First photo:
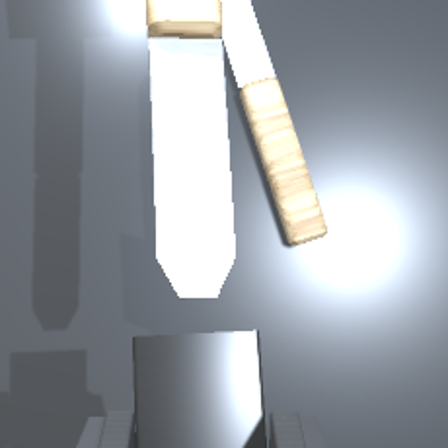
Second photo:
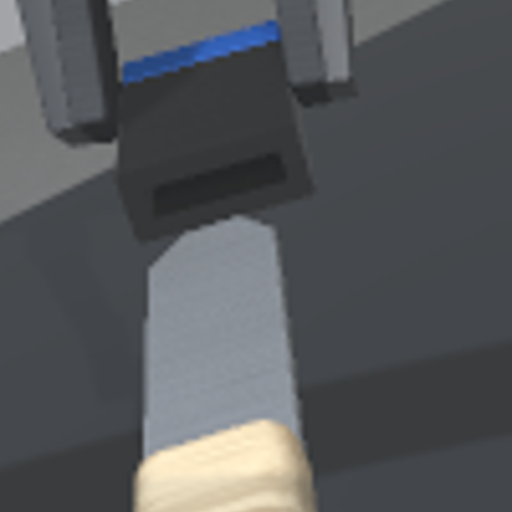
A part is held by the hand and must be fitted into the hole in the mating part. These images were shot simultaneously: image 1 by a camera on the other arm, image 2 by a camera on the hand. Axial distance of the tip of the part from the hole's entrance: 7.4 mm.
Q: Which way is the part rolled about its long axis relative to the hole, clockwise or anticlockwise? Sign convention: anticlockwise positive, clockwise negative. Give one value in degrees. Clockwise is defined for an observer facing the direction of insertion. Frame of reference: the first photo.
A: 3
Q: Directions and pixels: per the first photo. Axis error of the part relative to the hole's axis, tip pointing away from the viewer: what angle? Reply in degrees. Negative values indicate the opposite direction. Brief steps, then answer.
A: Tip at [198, 297]
50 mm back along its center line: [186, 65]
If it were straight, that would be at [186, 64]
The difference has a component of 1.3 px away from the viewer
At about 1.98 px/mm, that's 1.3 / 1.98 = 0.7 mm
Its back end leans asin(0.7 / 50) = 1° that way, so its tip points toward the viewer
Answer: -1
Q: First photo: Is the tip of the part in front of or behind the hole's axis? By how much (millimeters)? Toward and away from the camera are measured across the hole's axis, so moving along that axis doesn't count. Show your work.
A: The first photo: tip at [198, 297], hole at [194, 334]
The second photo: tip at [212, 228], hole at [215, 185]
Let g be the gap along the axis, d the offset away from the first photo's camera, and s the offset to the right in the first photo
s ≈ 1.1 mm
In the first photo it looks 7.2 mm out along the axis: 1.0 g - 0.04 d = 7.2
In the second photo it looks 5.4 mm out along the axis: 0.38 g + 0.91 d + 0.15 s = 5.4
Solving: g = 7.3 mm, d = 2.7 mm
Answer: 2.7 mm behind
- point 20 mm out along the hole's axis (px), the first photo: [189, 233]
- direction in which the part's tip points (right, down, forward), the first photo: [0.05, 0.98, -0.22]
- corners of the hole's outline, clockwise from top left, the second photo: [142, 189], [278, 151], [287, 180], [152, 218]
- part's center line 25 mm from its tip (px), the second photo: [216, 321]
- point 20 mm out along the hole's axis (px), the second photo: [218, 250]
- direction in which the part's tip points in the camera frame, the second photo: [-0.05, -0.44, 0.90]
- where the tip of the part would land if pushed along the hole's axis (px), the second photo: [211, 205]
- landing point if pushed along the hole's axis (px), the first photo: [200, 335]
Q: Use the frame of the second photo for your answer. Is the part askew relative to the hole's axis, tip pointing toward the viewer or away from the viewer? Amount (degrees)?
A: 1° toward
